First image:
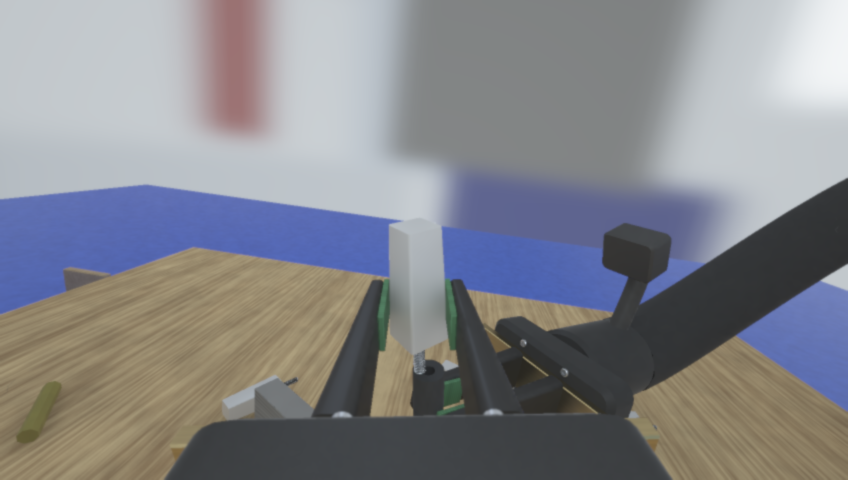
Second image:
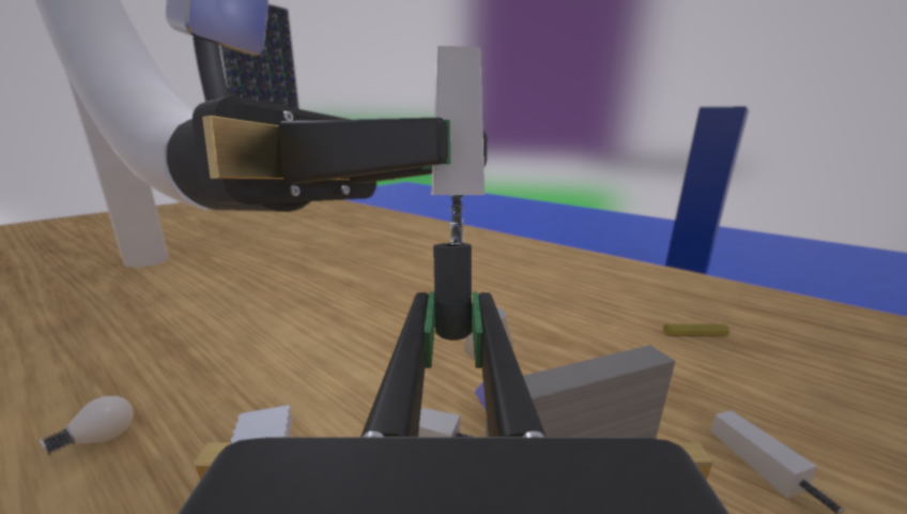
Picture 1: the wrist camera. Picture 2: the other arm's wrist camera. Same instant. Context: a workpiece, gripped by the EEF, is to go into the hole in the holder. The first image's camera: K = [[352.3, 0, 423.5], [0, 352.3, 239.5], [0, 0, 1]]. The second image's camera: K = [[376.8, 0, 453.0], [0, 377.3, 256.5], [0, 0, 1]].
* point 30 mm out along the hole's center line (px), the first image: [428, 319]
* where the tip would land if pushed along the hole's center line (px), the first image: [419, 370]
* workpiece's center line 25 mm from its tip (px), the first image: [418, 328]

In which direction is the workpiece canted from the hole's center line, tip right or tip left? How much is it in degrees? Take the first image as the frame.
1° right
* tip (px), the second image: [456, 243]

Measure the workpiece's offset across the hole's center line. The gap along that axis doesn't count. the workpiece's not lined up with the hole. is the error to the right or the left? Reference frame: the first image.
to the left

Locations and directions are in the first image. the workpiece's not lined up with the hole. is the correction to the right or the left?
to the right
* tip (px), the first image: [419, 370]
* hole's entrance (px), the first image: [428, 370]
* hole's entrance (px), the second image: [452, 245]
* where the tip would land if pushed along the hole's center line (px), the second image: [456, 243]

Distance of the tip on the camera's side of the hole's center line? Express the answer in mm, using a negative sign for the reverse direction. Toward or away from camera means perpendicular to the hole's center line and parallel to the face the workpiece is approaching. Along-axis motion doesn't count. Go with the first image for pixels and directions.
0.3
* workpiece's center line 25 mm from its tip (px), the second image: [457, 185]
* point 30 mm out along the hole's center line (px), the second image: [451, 173]

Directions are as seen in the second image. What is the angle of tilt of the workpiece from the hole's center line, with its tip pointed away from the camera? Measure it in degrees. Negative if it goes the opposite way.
-1

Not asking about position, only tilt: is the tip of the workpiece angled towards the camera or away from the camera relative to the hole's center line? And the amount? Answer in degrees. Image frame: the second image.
1° towards
